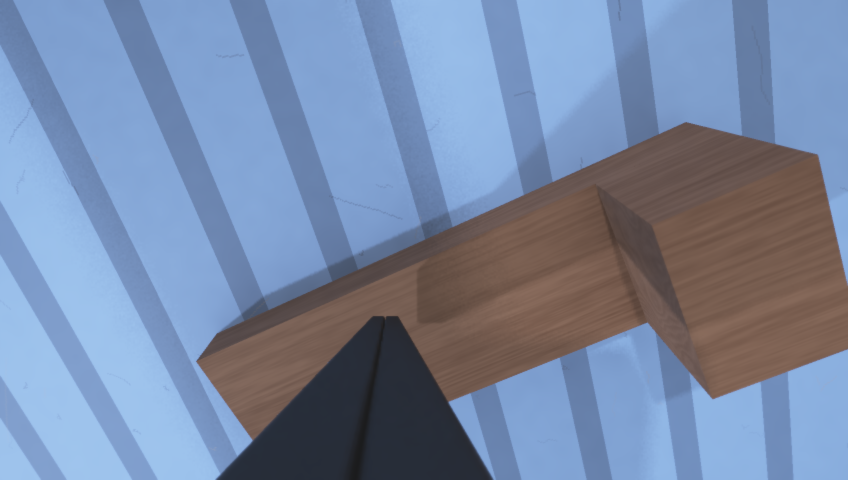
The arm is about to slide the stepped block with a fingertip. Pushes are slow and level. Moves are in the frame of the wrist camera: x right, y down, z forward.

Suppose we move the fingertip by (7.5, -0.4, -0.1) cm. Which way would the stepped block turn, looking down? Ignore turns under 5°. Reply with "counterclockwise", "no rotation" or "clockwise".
no rotation
